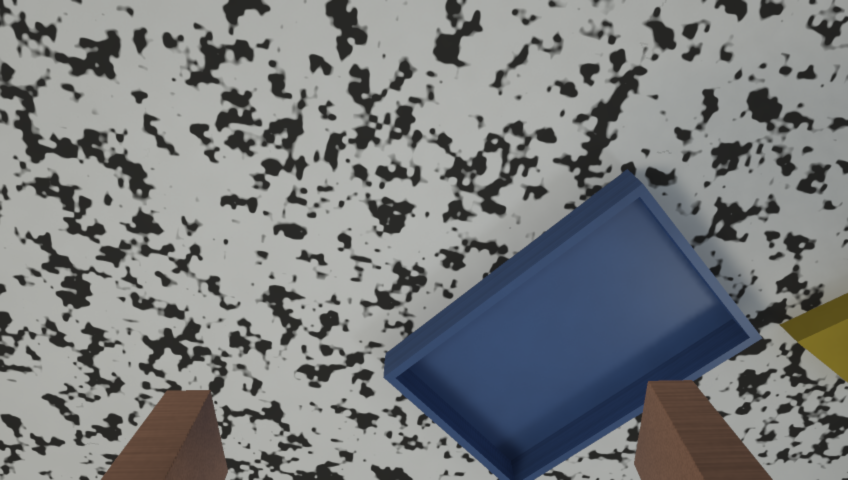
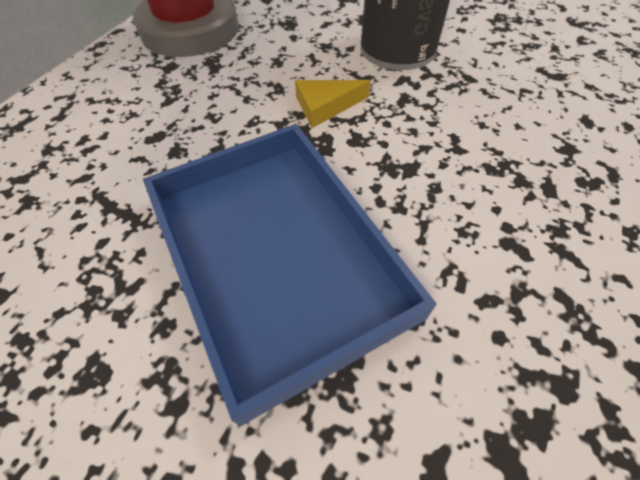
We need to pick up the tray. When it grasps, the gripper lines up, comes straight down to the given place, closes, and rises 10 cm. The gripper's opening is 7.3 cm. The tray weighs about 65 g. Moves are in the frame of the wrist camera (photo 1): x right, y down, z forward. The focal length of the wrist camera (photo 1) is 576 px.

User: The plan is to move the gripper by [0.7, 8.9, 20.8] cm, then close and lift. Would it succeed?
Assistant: No

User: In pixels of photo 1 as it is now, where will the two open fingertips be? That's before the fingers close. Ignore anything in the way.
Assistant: [370, 468] and [507, 466]
